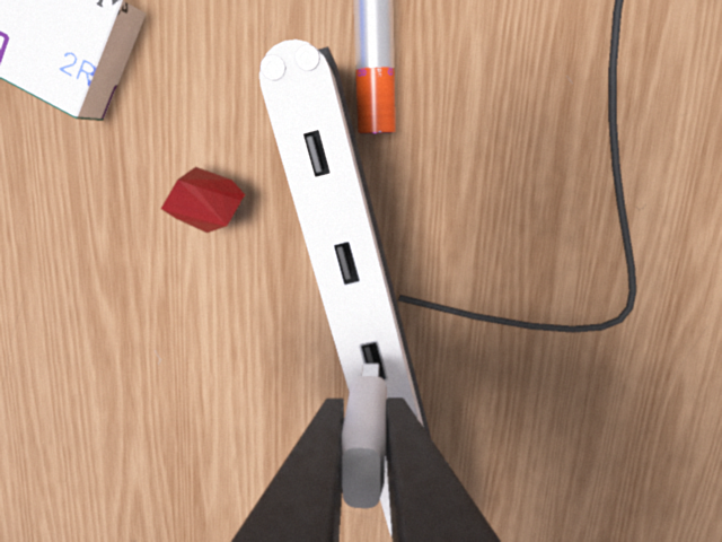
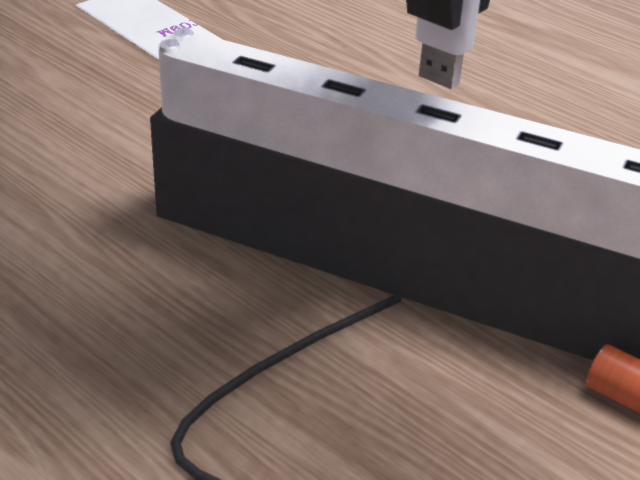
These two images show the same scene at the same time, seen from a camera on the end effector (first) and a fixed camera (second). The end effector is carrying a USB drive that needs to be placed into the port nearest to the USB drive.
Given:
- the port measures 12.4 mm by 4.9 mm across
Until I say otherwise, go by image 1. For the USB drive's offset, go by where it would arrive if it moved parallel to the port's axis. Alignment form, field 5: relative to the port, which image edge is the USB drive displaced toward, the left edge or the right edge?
Left edge
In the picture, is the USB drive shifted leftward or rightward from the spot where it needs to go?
It's shifted leftward.
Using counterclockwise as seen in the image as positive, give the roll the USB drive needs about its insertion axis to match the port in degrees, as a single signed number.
14.1
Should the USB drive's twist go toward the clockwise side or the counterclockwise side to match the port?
counterclockwise
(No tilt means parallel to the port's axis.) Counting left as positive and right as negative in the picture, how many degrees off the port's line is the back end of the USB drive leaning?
2.7°
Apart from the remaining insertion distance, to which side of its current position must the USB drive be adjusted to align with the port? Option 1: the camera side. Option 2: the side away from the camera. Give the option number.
1
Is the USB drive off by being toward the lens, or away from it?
Away from the lens, 2 mm.
